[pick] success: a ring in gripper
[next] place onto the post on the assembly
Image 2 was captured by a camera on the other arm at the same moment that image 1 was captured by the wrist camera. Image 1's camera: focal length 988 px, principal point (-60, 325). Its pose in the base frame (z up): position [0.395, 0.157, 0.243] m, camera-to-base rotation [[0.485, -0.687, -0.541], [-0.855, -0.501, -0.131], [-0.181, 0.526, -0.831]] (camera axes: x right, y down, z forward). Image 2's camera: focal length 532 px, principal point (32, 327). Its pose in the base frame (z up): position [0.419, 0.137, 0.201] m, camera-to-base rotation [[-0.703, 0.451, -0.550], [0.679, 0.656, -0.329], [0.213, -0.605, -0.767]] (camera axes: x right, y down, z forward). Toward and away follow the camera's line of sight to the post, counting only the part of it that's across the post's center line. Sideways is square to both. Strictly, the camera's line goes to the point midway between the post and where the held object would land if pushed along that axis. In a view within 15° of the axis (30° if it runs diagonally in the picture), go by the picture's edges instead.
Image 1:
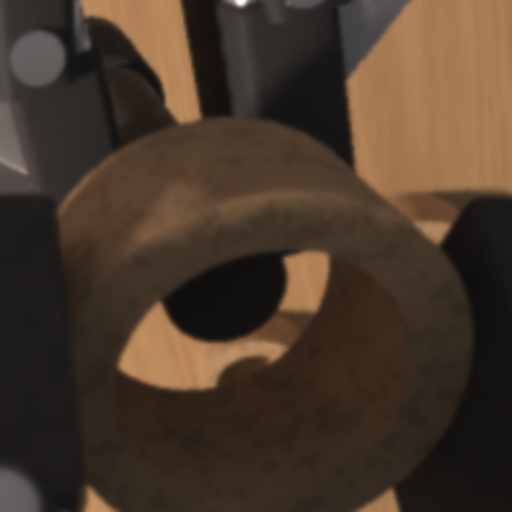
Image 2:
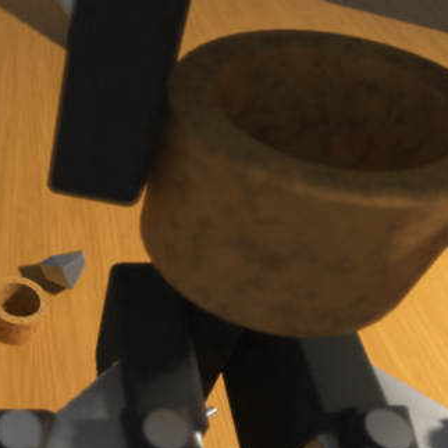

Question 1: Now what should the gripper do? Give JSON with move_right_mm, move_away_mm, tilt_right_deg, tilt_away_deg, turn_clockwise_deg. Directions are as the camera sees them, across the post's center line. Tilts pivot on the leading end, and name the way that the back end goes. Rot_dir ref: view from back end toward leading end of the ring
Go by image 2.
{"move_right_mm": -3.4, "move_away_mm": 1.4, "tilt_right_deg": 0, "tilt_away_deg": 0, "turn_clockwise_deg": 0}
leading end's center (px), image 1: (203, 284)
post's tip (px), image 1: (224, 288)
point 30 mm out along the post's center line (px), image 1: (353, 498)
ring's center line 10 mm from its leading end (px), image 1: (236, 341)
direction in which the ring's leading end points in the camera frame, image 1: [-0.02, -0.48, 0.88]
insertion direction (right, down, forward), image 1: [-0.02, -0.48, 0.88]
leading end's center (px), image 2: (268, 236)
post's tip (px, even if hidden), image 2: (233, 241)
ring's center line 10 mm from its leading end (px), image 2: (303, 162)
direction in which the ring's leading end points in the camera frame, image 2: [0.00, 0.61, 0.79]
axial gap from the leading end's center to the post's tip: 0.0034 m
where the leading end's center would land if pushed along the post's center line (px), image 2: (258, 257)
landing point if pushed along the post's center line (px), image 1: (194, 267)
